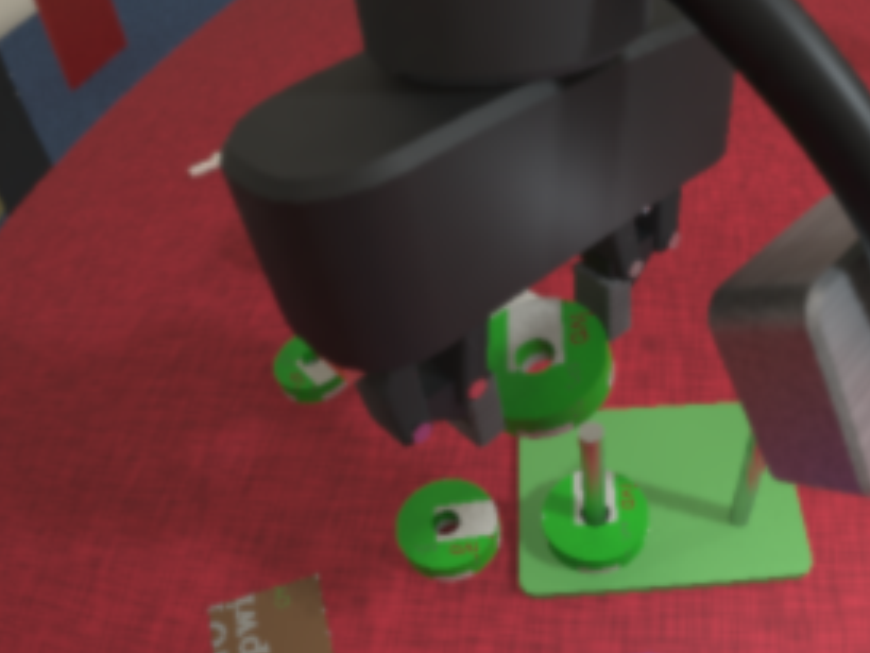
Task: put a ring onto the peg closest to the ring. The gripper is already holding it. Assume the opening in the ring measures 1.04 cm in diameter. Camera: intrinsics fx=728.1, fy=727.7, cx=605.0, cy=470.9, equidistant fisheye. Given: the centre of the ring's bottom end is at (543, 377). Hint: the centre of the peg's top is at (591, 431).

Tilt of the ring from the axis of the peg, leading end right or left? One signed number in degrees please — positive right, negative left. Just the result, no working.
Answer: 9
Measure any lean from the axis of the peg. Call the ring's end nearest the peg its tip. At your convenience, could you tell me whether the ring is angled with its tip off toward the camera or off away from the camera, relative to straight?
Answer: Away
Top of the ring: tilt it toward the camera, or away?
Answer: Away
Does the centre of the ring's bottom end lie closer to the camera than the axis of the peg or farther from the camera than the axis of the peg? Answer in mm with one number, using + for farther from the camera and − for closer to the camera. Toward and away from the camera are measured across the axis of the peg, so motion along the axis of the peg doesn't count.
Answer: -2
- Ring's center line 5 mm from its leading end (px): (539, 366)
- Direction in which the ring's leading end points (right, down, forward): [0.15, 0.43, 0.89]
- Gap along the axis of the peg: 27 mm
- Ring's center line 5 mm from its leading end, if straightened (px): (542, 363)
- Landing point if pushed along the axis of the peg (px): (551, 439)
